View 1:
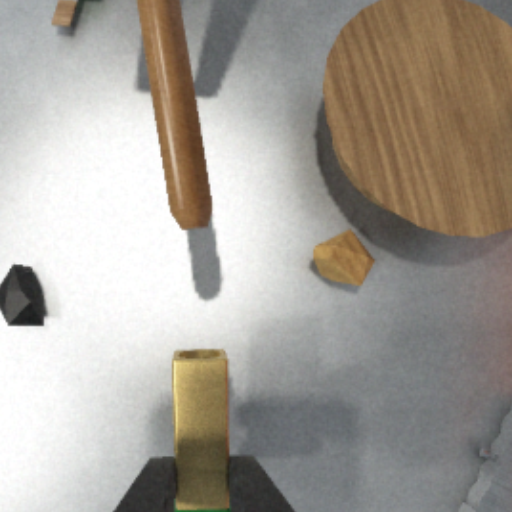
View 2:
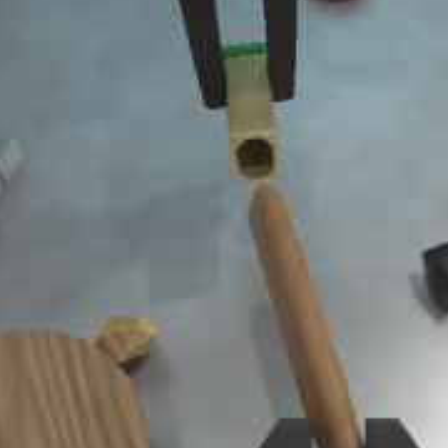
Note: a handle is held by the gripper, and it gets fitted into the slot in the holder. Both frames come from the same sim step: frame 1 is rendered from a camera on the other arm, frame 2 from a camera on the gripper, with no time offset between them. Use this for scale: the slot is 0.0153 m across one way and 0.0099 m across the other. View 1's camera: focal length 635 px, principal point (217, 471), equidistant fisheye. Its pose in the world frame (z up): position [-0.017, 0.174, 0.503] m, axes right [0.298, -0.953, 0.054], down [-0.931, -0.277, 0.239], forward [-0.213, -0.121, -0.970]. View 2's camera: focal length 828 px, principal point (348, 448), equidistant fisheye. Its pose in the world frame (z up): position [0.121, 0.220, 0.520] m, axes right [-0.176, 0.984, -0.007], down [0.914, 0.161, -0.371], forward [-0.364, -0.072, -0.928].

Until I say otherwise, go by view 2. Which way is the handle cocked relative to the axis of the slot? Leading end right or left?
left

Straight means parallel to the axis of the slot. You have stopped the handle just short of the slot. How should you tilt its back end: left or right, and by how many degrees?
Left, 8°

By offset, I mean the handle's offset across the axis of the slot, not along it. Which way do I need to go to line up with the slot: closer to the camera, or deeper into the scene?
Deeper into the scene.

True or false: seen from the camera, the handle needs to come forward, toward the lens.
False

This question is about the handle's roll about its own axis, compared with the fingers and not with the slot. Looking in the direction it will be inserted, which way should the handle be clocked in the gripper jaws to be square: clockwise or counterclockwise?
Counterclockwise

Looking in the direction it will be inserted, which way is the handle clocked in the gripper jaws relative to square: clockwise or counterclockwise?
Clockwise

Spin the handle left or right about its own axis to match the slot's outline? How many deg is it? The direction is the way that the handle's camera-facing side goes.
25° left

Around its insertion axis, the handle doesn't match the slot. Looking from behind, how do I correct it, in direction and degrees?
Counter-clockwise by 25°
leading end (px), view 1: (194, 228)
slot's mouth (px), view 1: (199, 354)
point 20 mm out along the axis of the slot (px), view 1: (198, 270)
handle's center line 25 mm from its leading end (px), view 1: (176, 115)
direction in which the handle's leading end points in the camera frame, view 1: [0.15, 0.94, 0.31]
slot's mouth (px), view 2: (255, 158)
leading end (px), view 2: (261, 194)
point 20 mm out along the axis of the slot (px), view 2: (261, 211)
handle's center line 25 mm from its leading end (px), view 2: (286, 273)
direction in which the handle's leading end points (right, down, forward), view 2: [-0.27, -0.86, 0.43]
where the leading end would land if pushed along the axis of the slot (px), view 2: (253, 116)
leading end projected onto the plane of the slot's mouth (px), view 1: (197, 363)
